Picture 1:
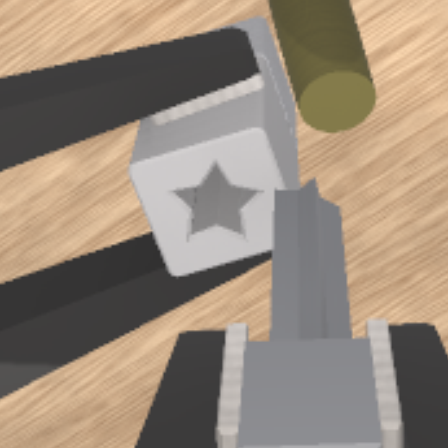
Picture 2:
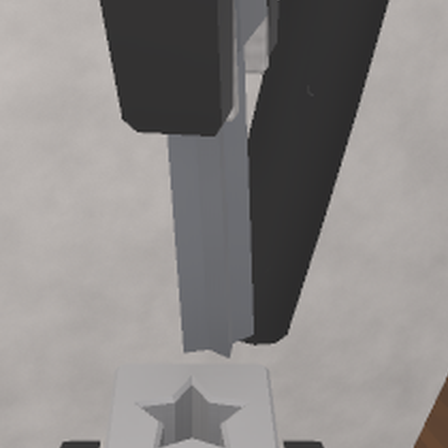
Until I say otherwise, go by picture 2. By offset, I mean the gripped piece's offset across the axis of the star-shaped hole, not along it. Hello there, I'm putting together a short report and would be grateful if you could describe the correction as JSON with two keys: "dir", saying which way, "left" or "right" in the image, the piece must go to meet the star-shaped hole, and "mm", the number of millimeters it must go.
{"dir": "left", "mm": 2.4}
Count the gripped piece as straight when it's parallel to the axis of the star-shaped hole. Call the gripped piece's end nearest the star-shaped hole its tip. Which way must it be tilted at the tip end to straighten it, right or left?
left
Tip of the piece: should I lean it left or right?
Left.
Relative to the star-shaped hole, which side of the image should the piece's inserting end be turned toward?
Left
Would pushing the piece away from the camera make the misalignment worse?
Yes
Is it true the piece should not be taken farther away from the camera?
Yes
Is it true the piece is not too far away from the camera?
No
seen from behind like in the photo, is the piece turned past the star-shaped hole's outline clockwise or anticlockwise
clockwise
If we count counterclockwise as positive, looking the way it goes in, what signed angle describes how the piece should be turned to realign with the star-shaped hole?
16.0°
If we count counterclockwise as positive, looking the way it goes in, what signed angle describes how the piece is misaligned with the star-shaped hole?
-16.0°
